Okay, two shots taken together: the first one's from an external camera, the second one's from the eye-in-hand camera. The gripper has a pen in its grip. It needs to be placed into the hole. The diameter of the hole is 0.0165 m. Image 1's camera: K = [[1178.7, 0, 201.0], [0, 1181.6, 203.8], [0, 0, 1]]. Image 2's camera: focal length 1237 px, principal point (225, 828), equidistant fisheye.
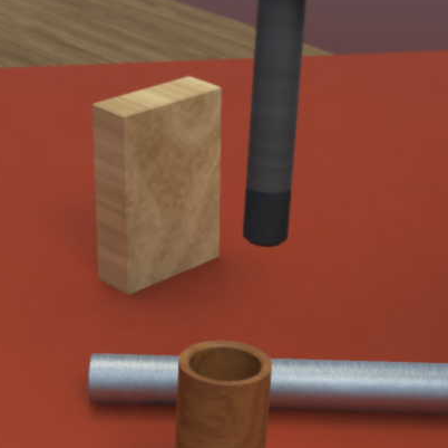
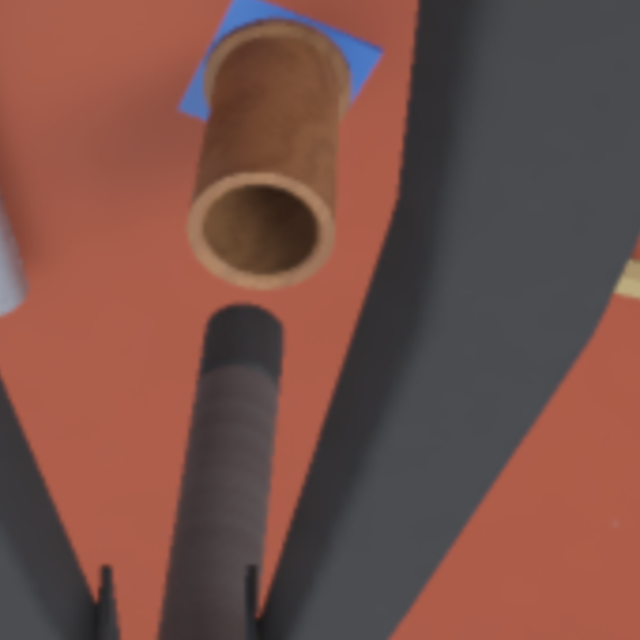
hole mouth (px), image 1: (225, 362)
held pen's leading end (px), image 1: (264, 240)
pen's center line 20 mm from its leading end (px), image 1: (271, 151)
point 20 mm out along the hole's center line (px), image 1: (230, 281)
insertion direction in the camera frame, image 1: [-0.05, 0.93, 0.35]
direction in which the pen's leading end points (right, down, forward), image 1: [-0.05, 0.94, 0.34]
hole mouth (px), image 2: (260, 232)
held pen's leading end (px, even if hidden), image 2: (245, 328)
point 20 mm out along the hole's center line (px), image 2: (251, 318)
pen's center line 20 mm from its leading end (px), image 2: (231, 441)
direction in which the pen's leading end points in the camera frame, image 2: [0.09, -0.89, 0.45]
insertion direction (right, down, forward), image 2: [0.08, -0.89, 0.45]
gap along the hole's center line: 3.1 cm
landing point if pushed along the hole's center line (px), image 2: (261, 193)
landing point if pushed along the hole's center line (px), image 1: (256, 365)

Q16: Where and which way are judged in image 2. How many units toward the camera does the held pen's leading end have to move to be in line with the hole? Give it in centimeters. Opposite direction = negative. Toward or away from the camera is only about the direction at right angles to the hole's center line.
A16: -0.7

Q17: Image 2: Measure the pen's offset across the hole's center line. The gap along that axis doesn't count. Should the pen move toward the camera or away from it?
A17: away

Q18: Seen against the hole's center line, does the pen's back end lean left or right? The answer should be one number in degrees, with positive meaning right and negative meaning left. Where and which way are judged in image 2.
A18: -1

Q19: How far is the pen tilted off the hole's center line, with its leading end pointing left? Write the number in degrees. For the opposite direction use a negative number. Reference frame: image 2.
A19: -1

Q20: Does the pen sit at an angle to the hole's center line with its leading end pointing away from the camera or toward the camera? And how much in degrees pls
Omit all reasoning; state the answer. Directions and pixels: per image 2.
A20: 0°
